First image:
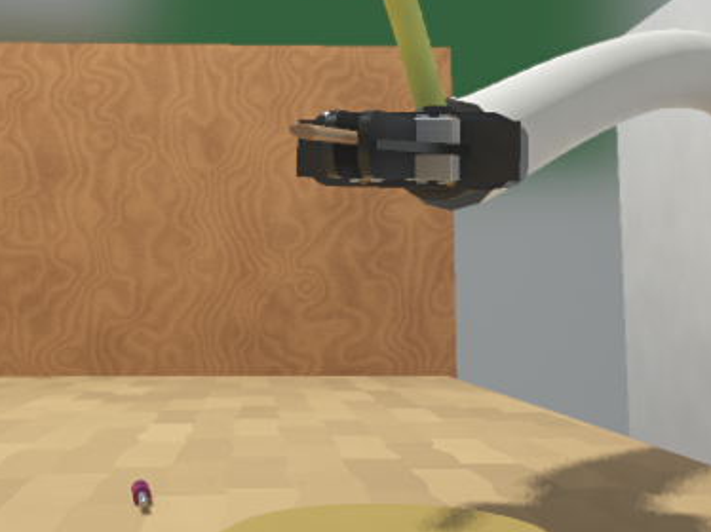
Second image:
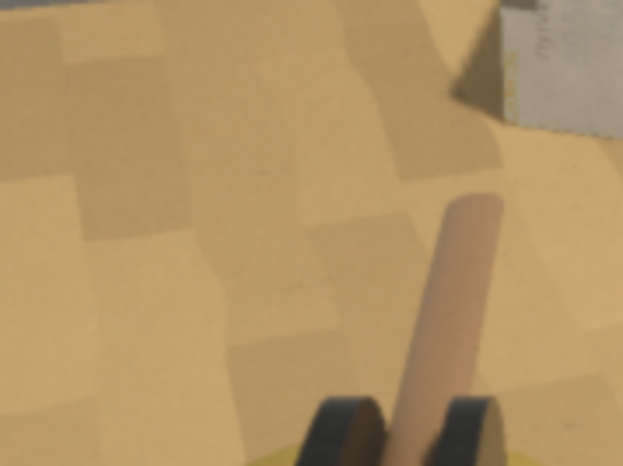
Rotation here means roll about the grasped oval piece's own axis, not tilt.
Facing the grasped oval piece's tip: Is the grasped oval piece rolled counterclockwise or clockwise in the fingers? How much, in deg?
14° clockwise
